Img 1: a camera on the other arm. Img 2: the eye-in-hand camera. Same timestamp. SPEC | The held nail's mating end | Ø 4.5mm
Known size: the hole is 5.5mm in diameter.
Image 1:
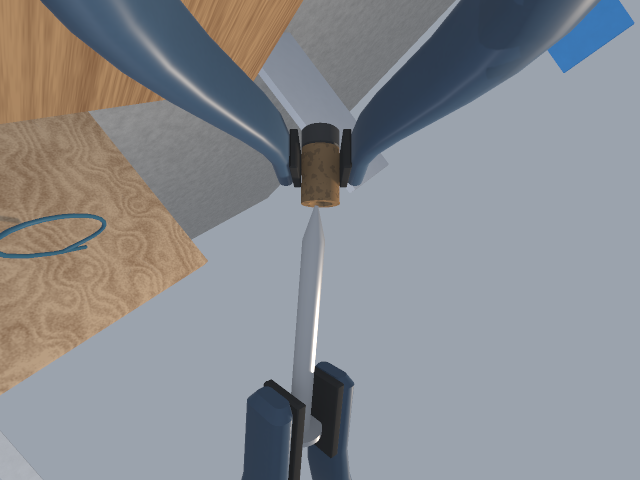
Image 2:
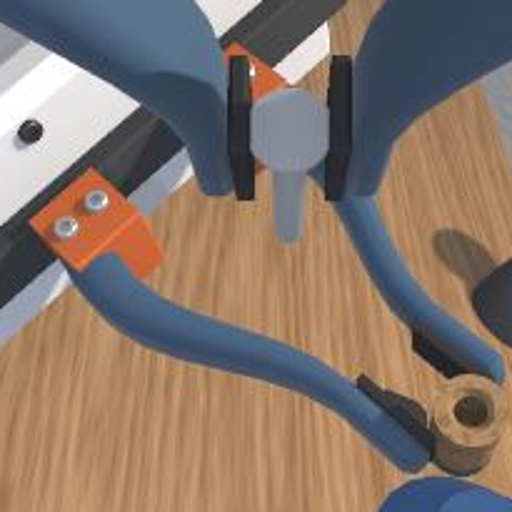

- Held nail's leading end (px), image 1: (316, 205)
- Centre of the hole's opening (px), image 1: (320, 204)
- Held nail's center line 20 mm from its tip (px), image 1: (308, 304)
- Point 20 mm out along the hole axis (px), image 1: (320, 267)
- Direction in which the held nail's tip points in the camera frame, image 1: [0.08, -0.98, -0.16]
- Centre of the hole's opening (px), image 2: (471, 410)
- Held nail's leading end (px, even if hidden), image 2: (289, 240)
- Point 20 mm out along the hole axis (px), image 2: (484, 369)
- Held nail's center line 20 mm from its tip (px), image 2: (289, 205)
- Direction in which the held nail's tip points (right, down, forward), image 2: [0.02, 0.16, 0.99]
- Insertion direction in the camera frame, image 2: [0.13, 0.37, 0.92]
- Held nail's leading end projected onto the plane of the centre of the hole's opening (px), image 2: (294, 262)
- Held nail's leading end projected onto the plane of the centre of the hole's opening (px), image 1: (316, 163)
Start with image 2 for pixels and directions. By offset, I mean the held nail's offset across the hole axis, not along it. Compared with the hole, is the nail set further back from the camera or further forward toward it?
Further back
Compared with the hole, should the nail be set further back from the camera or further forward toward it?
Further forward
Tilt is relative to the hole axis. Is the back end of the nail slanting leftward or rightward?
It slants rightward.
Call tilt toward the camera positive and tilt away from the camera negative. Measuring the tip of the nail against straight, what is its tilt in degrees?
-13°
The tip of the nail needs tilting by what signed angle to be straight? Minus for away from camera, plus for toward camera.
+13°
